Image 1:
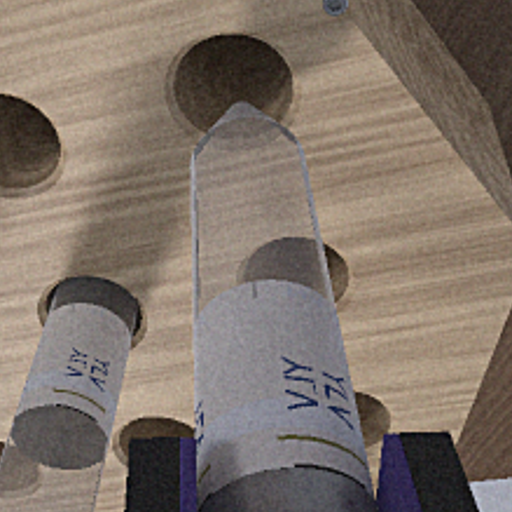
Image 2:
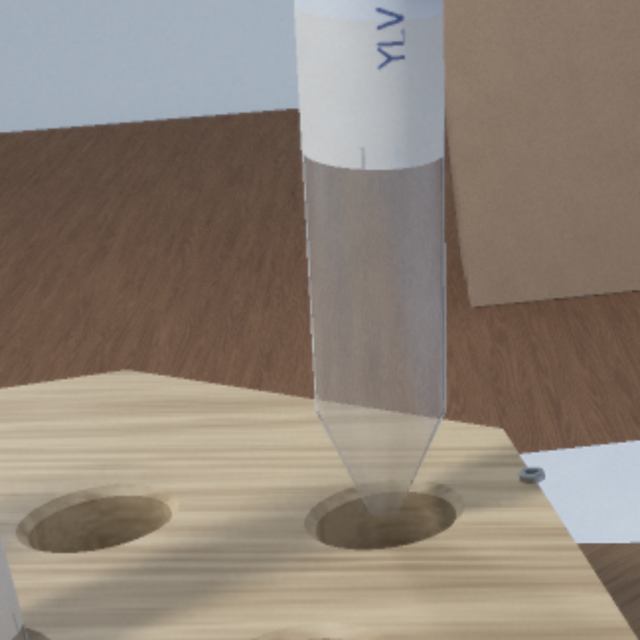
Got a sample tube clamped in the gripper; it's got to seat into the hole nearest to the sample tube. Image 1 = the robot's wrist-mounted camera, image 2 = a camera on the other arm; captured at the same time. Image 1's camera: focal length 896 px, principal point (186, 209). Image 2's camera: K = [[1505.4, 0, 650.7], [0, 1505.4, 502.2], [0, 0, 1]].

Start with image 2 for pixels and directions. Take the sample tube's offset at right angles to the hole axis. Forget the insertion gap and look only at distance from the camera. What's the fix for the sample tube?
Move it away from the camera.
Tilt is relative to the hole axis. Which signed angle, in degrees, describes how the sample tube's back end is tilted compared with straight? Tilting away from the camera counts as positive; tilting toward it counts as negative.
-4°
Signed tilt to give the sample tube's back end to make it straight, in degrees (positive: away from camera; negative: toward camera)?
+4°
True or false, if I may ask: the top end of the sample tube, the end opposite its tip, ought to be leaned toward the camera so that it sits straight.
False
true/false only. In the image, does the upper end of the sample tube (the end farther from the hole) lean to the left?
false
